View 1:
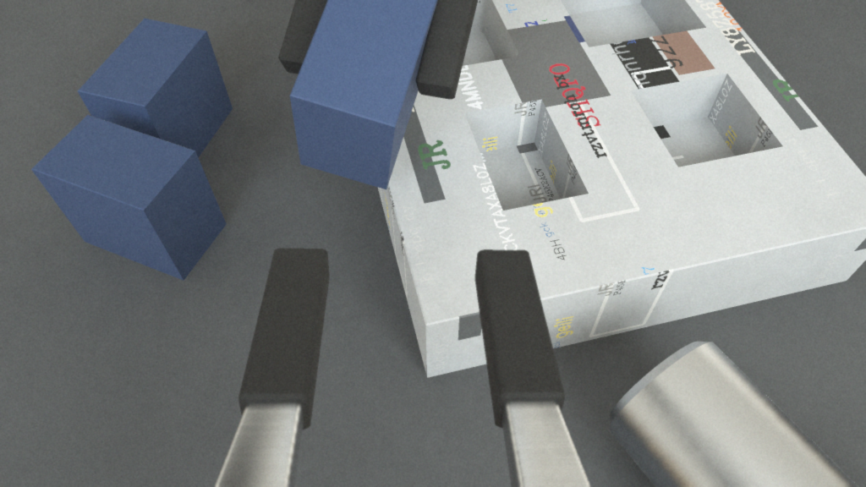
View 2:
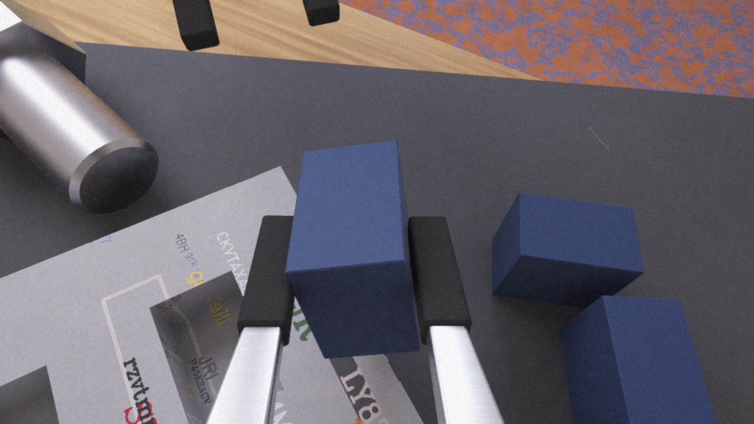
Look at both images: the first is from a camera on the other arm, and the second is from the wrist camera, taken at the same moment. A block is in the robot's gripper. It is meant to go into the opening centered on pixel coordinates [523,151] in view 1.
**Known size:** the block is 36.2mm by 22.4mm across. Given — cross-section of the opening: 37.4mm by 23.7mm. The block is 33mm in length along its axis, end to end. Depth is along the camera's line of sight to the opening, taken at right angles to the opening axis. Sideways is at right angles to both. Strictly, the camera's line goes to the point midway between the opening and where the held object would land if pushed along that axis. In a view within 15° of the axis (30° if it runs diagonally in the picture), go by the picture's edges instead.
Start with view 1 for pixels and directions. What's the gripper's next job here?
Swing the block's back end 8° left and 17° away from the camera, pivoting on its bottom. Roll it 28° counterclockwise, as seen from its back end. Shift the block 42.9 mm right and 1.2 mm away from the camera. Then slide it straight in.
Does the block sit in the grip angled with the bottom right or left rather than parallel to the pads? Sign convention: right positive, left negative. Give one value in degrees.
-11
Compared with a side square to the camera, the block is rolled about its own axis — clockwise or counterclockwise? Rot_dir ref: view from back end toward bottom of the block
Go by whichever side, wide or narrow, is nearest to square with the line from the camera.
clockwise
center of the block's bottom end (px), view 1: (364, 117)
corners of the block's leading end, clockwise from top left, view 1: (344, 48), (424, 73), (386, 190), (300, 164)
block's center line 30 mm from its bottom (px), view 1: (367, 49)
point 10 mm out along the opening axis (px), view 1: (527, 125)
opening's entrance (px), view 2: (214, 347)
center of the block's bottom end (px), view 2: (372, 290)
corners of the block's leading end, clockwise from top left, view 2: (333, 242), (411, 234), (420, 351), (324, 359)
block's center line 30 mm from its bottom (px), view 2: (350, 209)
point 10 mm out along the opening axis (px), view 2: (204, 336)
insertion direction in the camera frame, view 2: [-0.05, 0.50, 0.86]
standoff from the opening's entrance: 13.3 mm
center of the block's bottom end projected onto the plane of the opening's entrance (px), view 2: (370, 307)
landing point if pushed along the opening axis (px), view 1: (368, 152)
